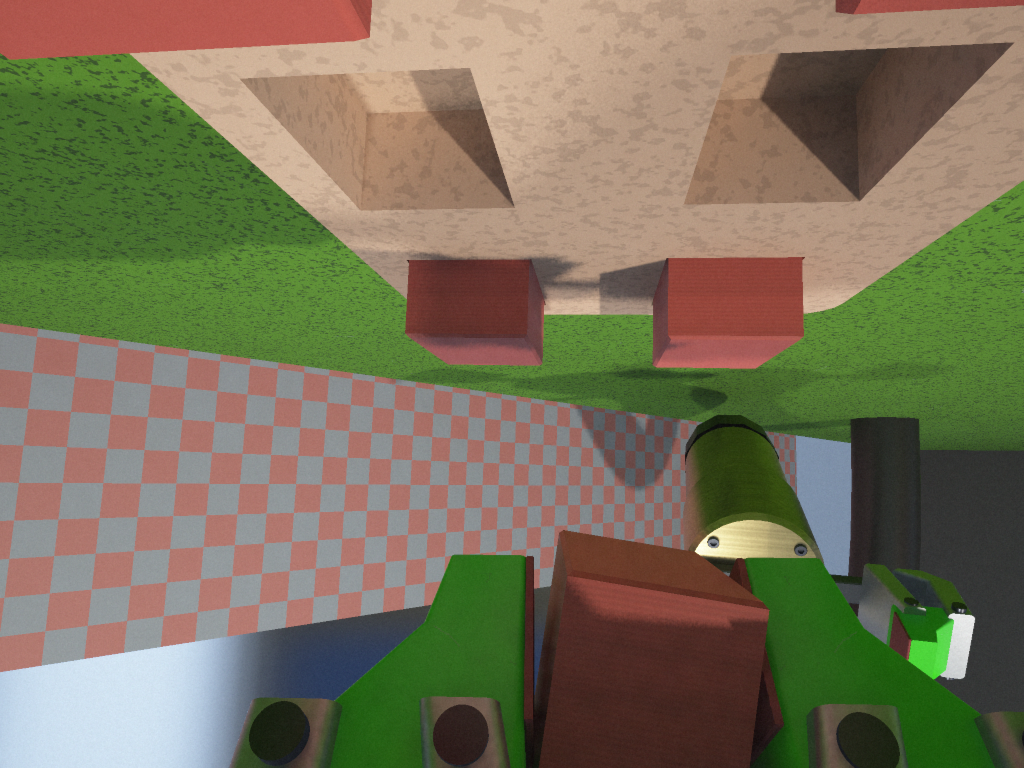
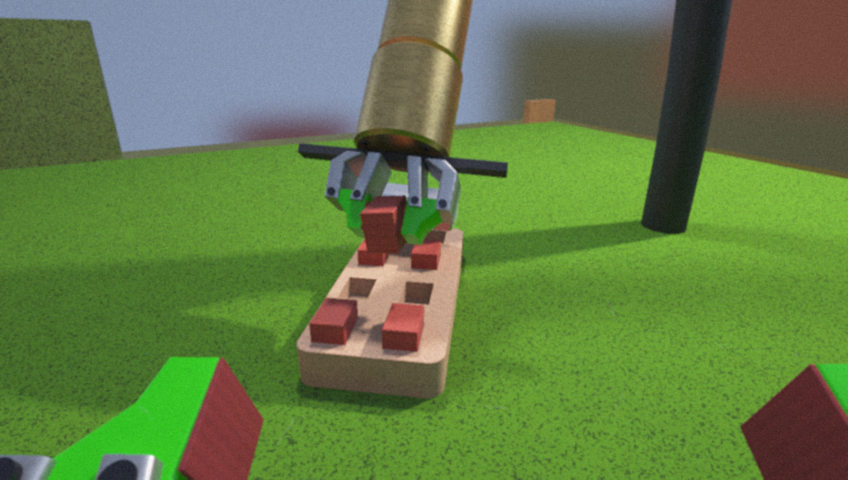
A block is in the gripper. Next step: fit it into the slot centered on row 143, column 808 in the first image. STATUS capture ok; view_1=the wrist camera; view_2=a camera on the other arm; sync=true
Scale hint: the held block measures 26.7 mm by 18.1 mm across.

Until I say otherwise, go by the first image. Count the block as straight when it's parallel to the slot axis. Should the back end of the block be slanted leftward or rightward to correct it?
It should be slanted rightward.
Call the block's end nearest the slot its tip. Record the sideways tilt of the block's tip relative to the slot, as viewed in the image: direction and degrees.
Right, 8°
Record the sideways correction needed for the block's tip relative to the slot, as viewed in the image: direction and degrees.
Left, 8°
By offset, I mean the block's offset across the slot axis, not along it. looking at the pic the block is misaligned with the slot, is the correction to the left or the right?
to the right
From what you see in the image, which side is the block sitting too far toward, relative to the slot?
The left
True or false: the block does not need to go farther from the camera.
True
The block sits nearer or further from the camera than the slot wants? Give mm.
Further, 13.5 mm.
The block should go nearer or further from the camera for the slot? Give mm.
Nearer, 13.5 mm.
